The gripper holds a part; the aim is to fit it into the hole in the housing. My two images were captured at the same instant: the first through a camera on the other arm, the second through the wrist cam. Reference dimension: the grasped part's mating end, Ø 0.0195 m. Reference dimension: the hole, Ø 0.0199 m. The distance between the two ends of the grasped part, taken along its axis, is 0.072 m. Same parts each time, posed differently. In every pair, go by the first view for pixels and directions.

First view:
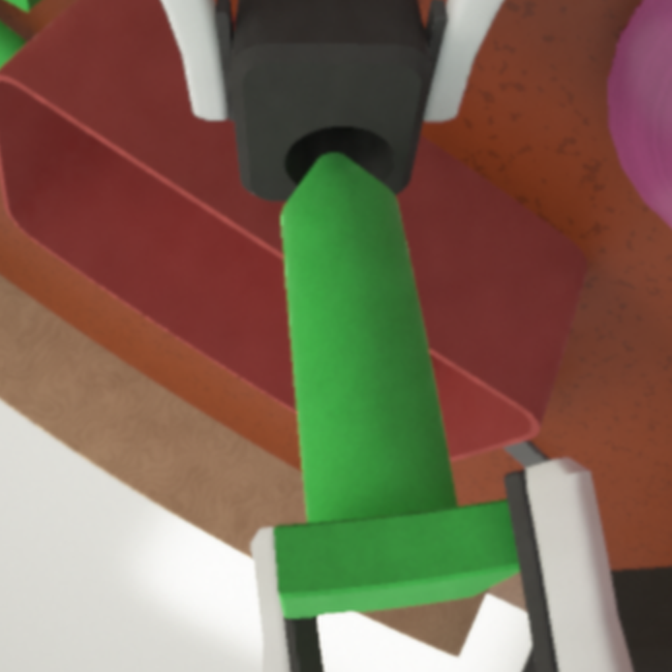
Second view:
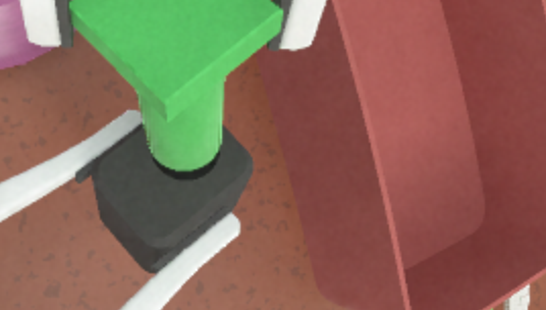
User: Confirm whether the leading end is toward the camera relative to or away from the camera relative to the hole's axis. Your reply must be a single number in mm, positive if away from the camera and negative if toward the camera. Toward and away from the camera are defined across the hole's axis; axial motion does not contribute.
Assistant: -1.3
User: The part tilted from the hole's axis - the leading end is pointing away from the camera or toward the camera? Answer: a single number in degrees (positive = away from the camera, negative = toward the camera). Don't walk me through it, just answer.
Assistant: 3.4
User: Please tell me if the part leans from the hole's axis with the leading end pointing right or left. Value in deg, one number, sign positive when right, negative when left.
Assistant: -4.7
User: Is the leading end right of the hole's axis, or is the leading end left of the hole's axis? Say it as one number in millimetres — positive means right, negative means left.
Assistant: -1.3
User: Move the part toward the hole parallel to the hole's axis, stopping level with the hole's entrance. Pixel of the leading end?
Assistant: (332, 159)

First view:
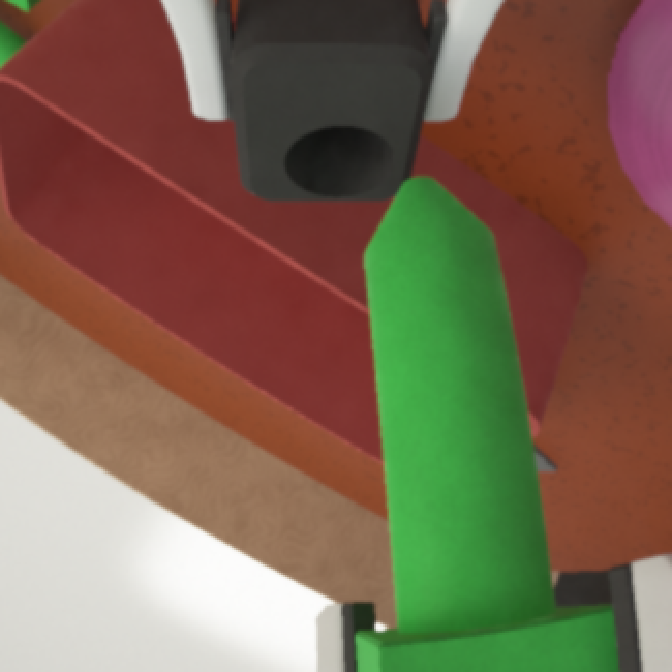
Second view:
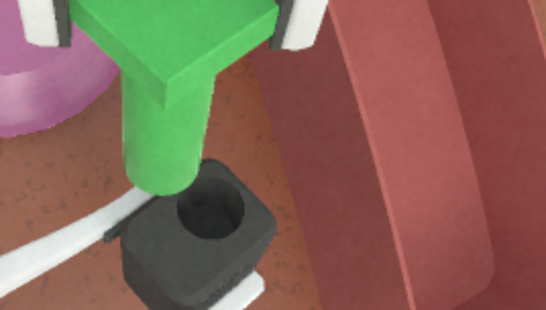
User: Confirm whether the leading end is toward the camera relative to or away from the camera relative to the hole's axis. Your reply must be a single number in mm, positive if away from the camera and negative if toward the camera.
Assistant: -8.3
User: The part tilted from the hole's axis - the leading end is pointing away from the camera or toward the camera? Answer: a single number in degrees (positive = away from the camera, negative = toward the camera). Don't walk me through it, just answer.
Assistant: -2.9
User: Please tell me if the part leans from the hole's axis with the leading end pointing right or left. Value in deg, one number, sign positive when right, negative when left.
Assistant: -2.1
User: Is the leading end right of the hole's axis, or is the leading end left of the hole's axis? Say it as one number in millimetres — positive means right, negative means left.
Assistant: 12.9
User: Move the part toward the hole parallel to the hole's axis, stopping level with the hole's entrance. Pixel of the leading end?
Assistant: (410, 125)

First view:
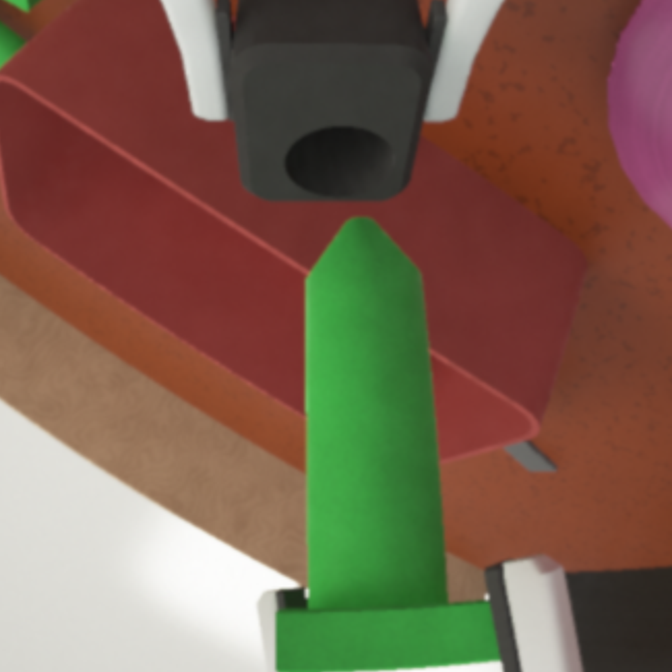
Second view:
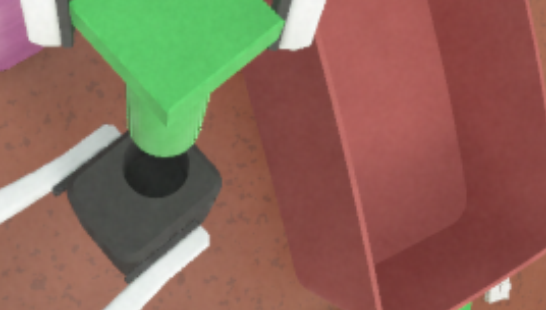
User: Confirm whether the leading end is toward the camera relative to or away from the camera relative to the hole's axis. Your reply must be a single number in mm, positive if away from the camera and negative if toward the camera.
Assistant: 5.5
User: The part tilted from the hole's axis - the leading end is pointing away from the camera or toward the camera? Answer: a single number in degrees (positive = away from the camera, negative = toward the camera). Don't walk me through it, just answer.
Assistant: 0.0
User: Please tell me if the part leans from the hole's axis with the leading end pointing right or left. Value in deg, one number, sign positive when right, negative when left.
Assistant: 0.0
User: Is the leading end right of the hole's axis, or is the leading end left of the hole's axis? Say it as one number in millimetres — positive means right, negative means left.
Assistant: 3.0
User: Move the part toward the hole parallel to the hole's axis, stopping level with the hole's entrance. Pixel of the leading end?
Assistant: (357, 181)
